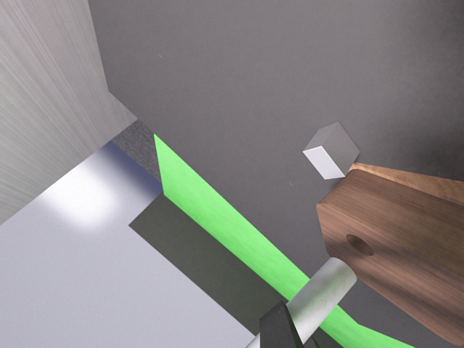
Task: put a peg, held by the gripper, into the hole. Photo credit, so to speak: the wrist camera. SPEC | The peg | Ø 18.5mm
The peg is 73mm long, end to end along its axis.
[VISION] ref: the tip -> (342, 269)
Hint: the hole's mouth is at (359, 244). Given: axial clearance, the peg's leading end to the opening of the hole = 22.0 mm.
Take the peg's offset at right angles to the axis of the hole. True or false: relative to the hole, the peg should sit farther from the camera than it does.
True

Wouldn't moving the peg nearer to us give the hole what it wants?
No

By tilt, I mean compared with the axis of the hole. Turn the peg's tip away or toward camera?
toward

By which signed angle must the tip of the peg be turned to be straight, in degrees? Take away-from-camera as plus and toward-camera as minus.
-9°
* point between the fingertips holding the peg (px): (287, 328)
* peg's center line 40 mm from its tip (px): (299, 317)
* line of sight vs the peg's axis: 63°
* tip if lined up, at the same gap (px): (338, 269)
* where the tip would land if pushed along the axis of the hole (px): (363, 244)
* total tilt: 9°
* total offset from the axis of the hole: 4.1 mm
